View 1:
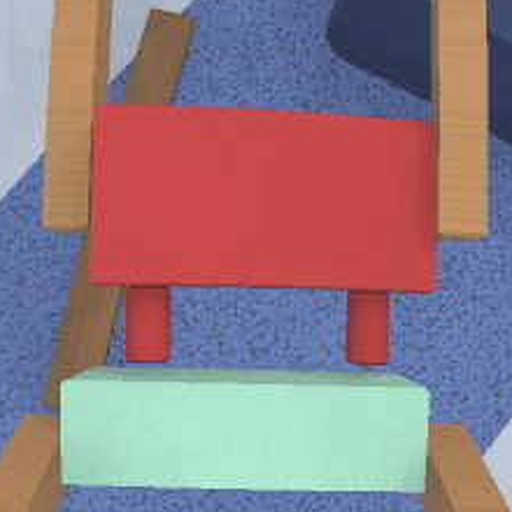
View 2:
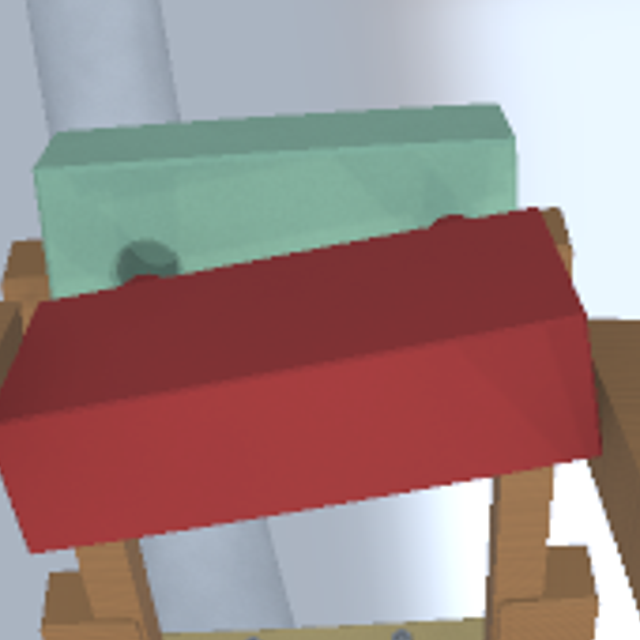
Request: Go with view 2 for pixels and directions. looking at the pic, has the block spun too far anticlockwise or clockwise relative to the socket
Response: anticlockwise
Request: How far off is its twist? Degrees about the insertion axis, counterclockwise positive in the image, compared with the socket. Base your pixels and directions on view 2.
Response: +8
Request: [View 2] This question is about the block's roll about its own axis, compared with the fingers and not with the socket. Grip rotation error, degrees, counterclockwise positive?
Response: +14°
